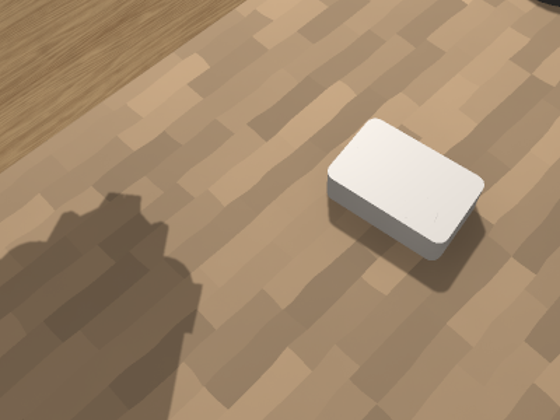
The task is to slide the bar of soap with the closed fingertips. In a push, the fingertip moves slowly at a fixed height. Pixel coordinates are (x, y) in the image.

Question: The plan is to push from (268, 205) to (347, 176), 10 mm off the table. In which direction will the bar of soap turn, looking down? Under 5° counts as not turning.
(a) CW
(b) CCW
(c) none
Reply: a
